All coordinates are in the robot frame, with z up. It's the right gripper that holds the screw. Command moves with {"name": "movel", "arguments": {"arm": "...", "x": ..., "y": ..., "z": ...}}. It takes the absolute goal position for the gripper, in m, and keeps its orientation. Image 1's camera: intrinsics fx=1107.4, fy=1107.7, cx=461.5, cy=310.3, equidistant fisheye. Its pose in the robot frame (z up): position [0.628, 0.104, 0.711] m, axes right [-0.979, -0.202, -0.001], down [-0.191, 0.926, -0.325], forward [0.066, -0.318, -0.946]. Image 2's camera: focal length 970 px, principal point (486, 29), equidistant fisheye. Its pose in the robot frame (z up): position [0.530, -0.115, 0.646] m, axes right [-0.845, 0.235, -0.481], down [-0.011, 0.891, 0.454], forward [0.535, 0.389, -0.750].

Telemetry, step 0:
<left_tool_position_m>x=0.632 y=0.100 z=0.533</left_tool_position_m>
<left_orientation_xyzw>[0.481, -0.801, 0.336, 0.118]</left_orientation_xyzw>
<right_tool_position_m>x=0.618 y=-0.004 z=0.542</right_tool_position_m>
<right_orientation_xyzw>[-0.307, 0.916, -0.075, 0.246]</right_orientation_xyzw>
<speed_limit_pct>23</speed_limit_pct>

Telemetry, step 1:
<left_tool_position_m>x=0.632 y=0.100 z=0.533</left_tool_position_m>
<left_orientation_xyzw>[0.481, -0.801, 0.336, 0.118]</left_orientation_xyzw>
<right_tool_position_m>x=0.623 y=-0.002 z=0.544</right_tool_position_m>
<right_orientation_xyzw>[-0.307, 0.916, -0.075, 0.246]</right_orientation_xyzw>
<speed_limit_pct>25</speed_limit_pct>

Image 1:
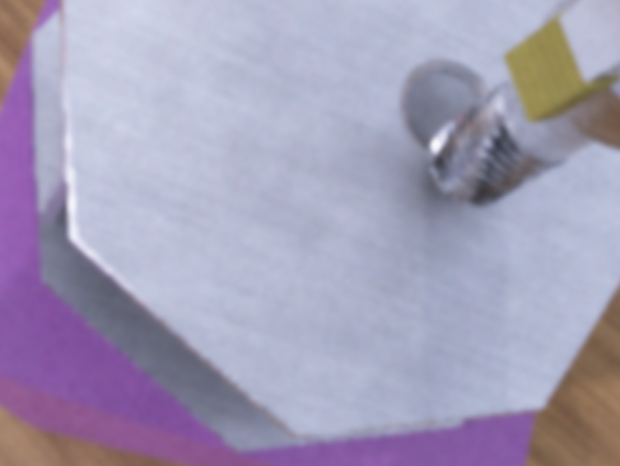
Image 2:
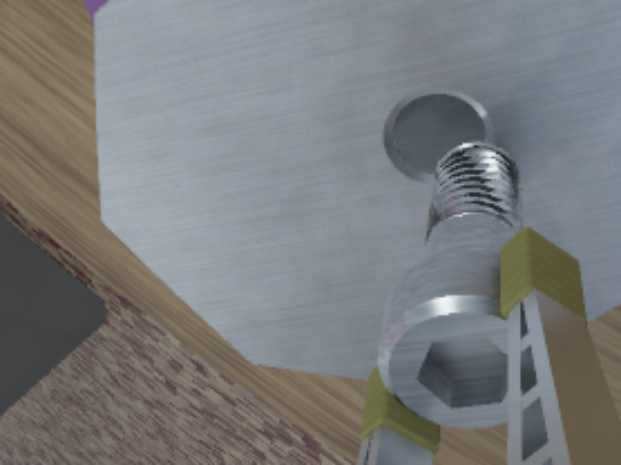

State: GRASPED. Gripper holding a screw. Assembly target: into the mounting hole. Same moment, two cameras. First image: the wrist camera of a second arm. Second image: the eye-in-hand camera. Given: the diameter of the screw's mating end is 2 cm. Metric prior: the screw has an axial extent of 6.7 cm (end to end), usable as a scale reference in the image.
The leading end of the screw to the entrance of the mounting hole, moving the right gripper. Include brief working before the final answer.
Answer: Now at x=0.623 y=-0.002 z=0.544
Move by x=0.006 y=-0.011 z=0.002
x: 0.623 + 0.006 = 0.629
y: -0.002 - 0.011 = -0.013
z: 0.544 + 0.002 = 0.546
Answer: {"name": "movel", "arguments": {"arm": "right", "x": 0.629, "y": -0.013, "z": 0.546}}
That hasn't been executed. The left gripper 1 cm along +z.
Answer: {"name": "movel", "arguments": {"arm": "left", "x": 0.632, "y": 0.100, "z": 0.543}}
